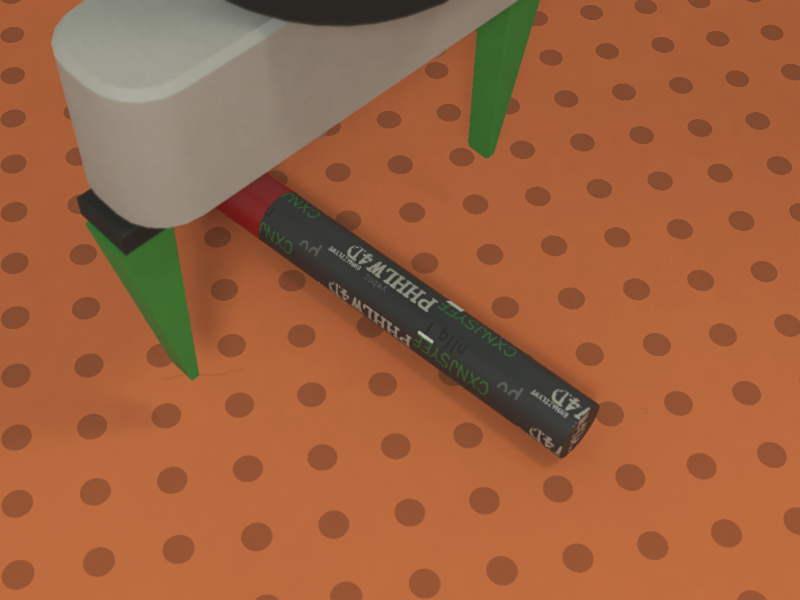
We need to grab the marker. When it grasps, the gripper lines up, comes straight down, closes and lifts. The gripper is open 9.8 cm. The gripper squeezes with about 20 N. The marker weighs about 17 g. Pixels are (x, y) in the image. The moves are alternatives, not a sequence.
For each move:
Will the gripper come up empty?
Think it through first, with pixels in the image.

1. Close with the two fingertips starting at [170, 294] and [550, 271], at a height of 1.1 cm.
Way in: clear.
The fingers overlap it by 0.5 cm from their tips.
They meet a corner or a slope.
That's too steep for friction to hold.
Answer: Yes.

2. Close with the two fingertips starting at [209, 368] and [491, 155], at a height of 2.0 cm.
Way in: clear.
Between the pads: nothing. They close 0.4 cm short of it.
Answer: Yes.

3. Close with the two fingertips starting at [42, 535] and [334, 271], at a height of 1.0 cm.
Way in: a finger hits the marker at [346, 262].
Answer: Yes.

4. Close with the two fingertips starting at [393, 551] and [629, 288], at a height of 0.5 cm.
Way in: clear.
The fingers overlap it by 1.1 cm from their tips.
Width at the pads: 1.5 cm
Once gripped, the pads press on it head-on.
Weight: about 17 g
Center of mass: [361, 275], 5.5 cm horizontally from the middle of where it's gripped
The pads can hold that.
Answer: No.

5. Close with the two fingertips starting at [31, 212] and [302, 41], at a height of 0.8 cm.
Way in: clear.
Between the pads: nothing. They close 0.3 cm to the side of it.
Answer: Yes.
